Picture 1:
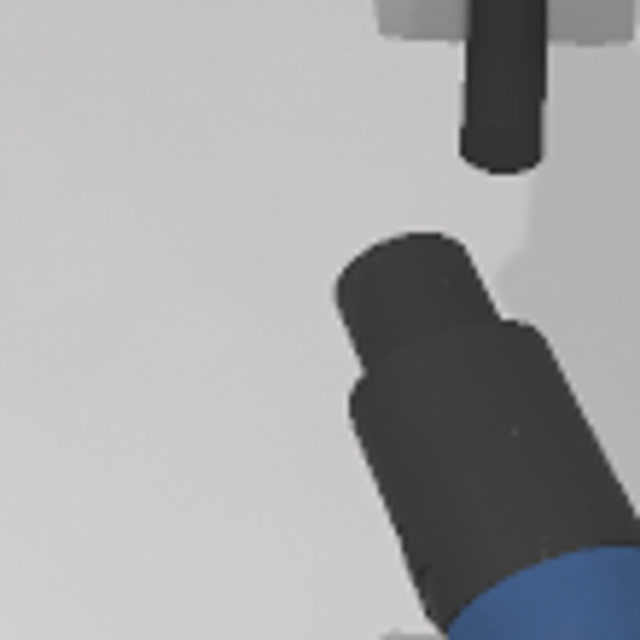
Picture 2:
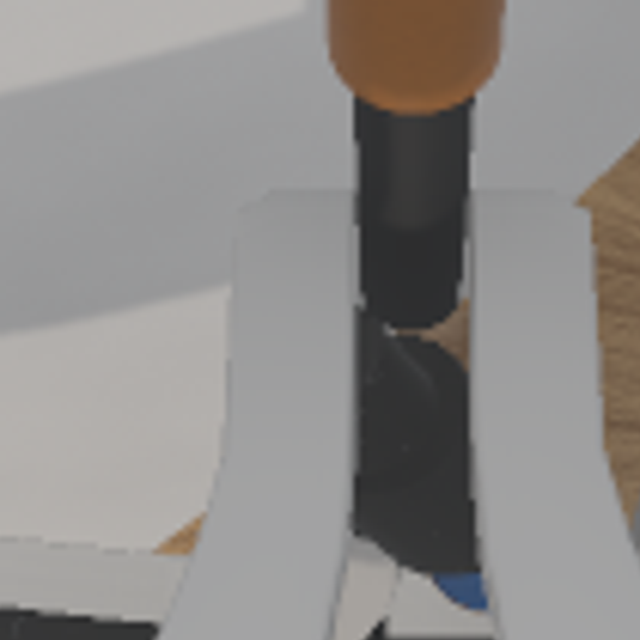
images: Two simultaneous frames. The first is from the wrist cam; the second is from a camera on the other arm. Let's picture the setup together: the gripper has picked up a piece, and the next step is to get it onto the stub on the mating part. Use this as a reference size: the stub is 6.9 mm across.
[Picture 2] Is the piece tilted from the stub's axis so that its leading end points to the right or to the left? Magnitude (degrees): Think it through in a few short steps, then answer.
Leading end at [311, 355]
30 mm back along its center line: [459, 497]
If it were straight, that would be at [323, 473]
The difference has a component of 134.1 px to the right
At about 11.63 px/mm, that's 134.1 / 11.63 = 11.5 mm
Its rear end leans asin(11.5 / 30) = 23° that way, so its leading end points to the left
Final answer: 23° left

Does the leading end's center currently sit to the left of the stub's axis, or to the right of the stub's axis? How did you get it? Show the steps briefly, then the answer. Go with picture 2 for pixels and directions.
Leading end at [311, 355], stub at [410, 289]
Gap along the axis ≈ 12.6 mm
Pushed straight on, it lands at [304, 291]
Its miss has a component of 106.5 px to the left
Scale that way ≈ 14.52 px/mm
Offset = 106.5 / 14.52 = 7.3 mm
Final answer: left

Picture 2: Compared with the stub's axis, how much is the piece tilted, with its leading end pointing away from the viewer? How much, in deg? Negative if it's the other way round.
+8

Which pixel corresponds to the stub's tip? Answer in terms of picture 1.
[501, 151]

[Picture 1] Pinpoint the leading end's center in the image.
[401, 277]

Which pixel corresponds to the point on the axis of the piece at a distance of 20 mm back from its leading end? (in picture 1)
[493, 481]

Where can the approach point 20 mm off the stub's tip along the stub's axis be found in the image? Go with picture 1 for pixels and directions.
[492, 364]

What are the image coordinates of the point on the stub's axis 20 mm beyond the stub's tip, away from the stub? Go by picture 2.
[409, 387]

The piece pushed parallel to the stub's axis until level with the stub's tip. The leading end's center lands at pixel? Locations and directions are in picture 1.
[412, 147]

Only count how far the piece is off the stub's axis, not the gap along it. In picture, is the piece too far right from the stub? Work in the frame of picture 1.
No
